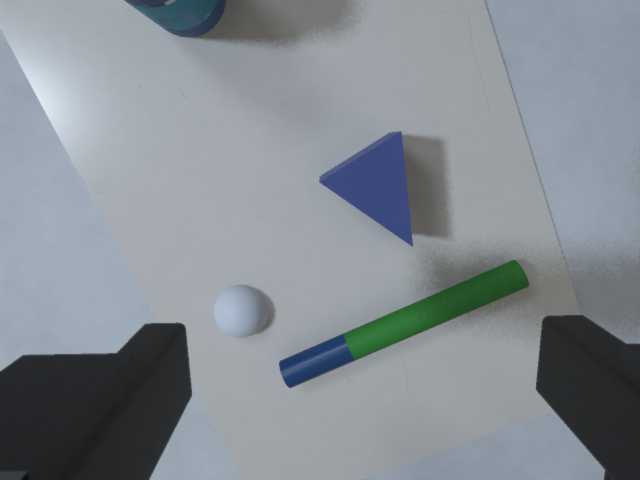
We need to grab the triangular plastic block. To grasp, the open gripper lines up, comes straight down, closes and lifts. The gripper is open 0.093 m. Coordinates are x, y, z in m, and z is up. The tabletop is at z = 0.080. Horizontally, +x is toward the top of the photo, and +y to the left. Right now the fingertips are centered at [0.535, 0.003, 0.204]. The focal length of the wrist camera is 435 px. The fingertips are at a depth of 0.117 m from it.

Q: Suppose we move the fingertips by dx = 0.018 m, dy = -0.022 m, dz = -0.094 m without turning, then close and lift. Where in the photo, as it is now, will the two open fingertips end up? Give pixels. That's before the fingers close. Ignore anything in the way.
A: [292, 227] and [490, 222]

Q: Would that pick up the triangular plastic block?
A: Yes.

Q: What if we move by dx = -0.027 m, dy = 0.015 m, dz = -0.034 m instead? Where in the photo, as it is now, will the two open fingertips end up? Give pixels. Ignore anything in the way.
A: [180, 380] and [439, 376]

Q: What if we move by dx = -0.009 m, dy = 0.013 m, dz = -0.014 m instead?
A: [162, 366] and [467, 360]
